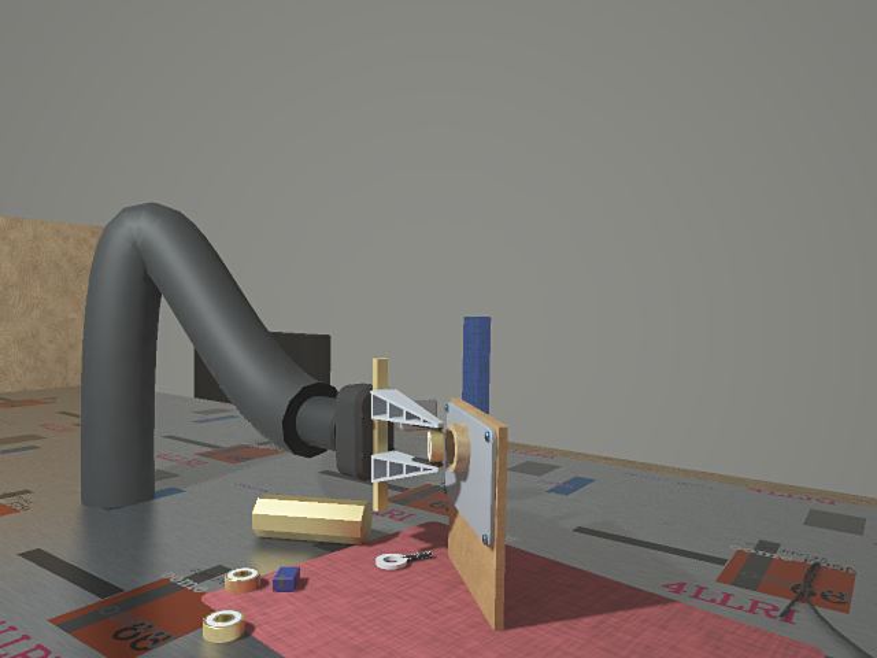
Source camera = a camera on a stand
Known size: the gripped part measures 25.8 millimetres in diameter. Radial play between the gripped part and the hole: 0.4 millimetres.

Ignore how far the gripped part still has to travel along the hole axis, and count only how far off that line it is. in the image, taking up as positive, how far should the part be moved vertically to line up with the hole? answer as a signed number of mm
-2 mm
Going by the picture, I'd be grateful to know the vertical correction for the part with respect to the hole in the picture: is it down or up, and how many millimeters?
Down, 2 mm
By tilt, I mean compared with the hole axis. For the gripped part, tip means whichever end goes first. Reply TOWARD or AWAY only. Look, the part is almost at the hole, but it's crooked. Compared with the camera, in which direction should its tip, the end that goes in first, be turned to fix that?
AWAY
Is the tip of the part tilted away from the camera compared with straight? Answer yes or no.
no
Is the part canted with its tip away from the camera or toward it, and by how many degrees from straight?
Tip toward the camera, 4.9°
